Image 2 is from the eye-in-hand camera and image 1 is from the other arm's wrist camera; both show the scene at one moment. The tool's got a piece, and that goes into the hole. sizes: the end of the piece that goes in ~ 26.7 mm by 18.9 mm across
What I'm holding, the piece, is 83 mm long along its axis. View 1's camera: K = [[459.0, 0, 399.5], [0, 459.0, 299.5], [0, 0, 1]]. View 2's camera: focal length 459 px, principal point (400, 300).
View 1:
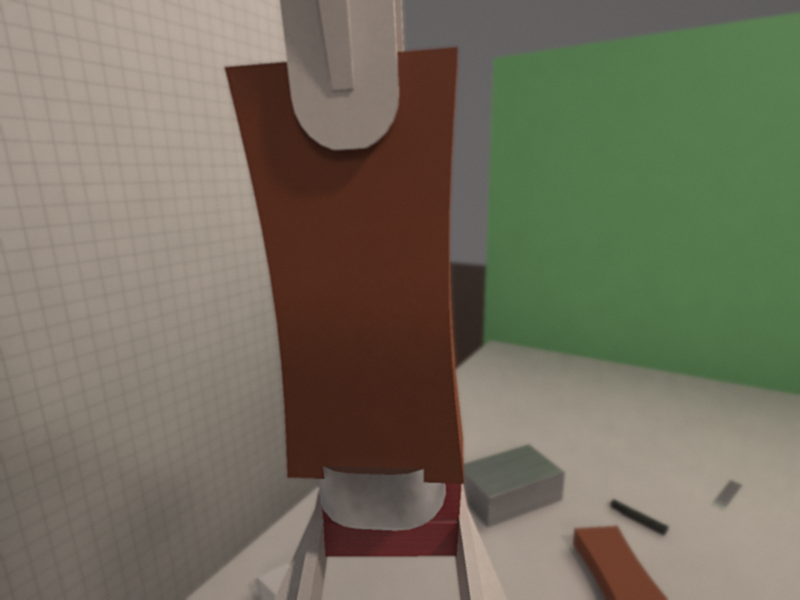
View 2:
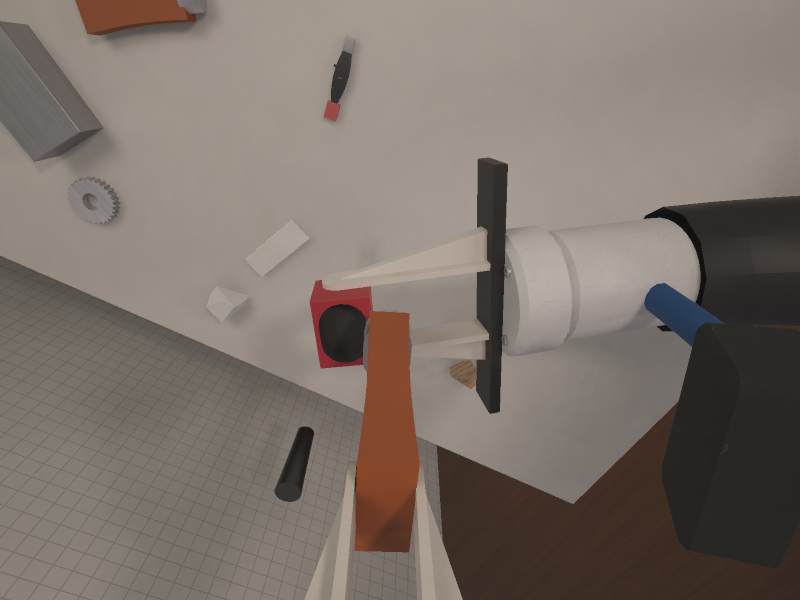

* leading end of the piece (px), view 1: (382, 496)
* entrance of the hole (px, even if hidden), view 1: (391, 446)
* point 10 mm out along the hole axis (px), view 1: (391, 413)
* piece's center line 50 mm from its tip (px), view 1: (365, 270)
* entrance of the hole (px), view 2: (344, 334)
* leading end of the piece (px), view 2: (387, 335)
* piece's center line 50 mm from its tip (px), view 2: (386, 419)
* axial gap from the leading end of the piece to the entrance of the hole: 1.1 mm
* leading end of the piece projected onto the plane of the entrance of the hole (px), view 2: (387, 334)
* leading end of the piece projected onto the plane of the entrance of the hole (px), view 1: (383, 500)
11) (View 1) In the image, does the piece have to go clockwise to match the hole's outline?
No.
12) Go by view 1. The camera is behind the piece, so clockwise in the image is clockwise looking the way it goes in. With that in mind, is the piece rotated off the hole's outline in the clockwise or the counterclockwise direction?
It's rotated off in the clockwise direction.
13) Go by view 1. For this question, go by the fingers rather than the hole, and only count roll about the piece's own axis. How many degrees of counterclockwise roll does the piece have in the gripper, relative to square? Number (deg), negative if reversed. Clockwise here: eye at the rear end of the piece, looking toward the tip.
-3
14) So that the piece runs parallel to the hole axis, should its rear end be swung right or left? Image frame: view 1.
right
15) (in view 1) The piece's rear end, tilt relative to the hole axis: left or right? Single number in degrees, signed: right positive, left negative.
-3
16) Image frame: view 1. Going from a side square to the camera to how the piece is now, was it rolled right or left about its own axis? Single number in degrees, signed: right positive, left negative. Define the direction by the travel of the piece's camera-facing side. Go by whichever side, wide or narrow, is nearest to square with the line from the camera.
-12
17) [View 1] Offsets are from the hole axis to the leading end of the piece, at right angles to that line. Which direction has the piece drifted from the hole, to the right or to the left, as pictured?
It has drifted to the left.
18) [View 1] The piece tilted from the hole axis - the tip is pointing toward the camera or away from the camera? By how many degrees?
toward, 3°
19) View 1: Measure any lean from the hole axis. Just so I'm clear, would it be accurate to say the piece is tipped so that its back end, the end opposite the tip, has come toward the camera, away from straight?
No
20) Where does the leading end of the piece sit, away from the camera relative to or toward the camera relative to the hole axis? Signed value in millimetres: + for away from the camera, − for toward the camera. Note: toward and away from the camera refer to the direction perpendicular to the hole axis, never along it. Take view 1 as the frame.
-17.9
